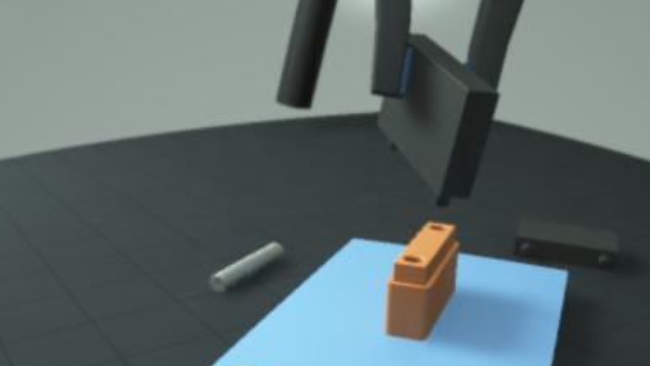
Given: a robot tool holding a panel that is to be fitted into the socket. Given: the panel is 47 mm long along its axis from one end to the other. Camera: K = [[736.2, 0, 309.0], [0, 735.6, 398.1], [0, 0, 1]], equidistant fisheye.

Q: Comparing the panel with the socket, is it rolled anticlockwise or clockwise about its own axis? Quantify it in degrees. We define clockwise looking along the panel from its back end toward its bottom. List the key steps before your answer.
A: Across its bottom, its midline runs from (409, 174) to (422, 174)
Matched to the socket, that would run from (408, 171) to (423, 176)
So it's rolled about 39° anticlockwise
Answer: Anticlockwise, 39 degrees
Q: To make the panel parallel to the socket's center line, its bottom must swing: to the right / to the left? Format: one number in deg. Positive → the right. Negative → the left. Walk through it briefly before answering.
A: Bottom at (416, 174)
30 mm back along its center line: (434, 102)
If it were straight, that would be at (419, 96)
The difference has a component of 14.7 px to the right
At about 2.76 px/mm, that's 14.7 / 2.76 = 5.3 mm
Its back end leans asin(5.3 / 30) = 10° that way, so its bottom points to the left
Answer: +10
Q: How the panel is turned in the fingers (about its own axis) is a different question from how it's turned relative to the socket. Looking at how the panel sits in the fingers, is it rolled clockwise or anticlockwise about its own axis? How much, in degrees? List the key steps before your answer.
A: Across its bottom, its midline runs from (409, 174) to (422, 174)
Square in the fingers, that would run from (408, 172) to (423, 175)
So it's rolled about 22° anticlockwise
Answer: Anticlockwise, 22 degrees
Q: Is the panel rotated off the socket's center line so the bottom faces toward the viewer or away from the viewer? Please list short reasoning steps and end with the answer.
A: If it were straight, the panel would be seen about 77° from end-on
It's seen about 65° from end-on
Its back end leans 77 - 65 = 12° toward the viewer, so its bottom points away from the viewer
Answer: Away
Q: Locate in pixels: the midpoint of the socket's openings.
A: (427, 242)
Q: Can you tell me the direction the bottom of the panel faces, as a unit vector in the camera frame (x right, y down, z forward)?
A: [-0.15, 0.71, 0.69]
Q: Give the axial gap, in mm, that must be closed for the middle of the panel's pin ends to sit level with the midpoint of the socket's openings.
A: 28.2 mm
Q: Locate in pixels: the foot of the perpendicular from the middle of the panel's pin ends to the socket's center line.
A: (431, 173)
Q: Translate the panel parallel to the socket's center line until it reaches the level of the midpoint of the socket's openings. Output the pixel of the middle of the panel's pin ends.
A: (412, 244)
